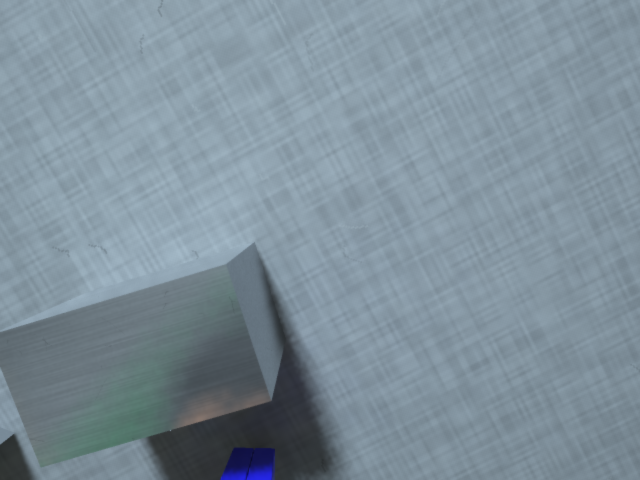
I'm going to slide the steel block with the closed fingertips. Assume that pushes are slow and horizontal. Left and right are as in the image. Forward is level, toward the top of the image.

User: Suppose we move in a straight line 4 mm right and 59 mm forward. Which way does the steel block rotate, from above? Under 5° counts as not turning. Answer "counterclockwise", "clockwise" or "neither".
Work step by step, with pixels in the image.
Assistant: The push goes from (254, 463) to (263, 295).
In the image, it goes mostly up.
The center of mass is at (163, 337). Projected to the push's height, it's at (182, 320).
The push's line passes right of the center of mass.
Pushing up, right of the center of mass, turns it counterclockwise.
Answer: counterclockwise

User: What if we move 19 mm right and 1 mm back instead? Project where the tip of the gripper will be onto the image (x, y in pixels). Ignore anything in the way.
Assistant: (308, 466)
